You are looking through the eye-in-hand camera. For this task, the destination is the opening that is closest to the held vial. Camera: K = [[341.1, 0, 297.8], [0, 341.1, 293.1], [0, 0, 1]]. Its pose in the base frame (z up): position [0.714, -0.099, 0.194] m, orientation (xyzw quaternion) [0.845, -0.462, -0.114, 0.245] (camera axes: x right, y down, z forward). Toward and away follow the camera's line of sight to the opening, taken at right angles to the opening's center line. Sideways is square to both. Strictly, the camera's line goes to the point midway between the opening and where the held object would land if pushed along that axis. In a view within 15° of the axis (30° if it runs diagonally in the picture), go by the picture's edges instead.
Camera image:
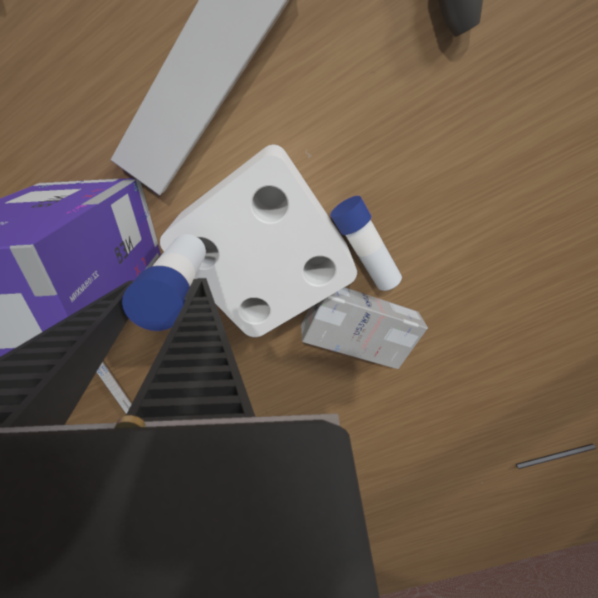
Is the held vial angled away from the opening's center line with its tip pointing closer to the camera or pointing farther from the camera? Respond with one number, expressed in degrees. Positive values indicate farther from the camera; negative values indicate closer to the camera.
6.3

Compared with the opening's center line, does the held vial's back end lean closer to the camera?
Yes

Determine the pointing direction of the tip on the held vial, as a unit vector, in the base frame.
[-0.11, -0.01, -0.99]

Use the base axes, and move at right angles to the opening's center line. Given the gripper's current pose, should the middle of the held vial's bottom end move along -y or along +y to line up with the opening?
-y

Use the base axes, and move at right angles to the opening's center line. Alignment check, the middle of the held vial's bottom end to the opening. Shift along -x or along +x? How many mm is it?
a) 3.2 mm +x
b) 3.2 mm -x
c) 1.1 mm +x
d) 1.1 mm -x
b

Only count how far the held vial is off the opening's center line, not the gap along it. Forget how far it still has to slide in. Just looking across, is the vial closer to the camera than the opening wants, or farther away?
closer

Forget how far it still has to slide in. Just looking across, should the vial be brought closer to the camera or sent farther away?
farther away

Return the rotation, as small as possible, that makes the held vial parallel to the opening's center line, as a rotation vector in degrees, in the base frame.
[0, -6, 0]
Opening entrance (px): (201, 253)
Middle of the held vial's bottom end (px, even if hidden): (188, 249)
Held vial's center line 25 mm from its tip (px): (176, 269)
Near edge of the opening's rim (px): (208, 240)
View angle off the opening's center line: 27.9 degrees
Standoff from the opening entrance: 8.7 mm
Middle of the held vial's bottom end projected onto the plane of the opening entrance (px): (193, 242)
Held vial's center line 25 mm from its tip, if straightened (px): (174, 274)
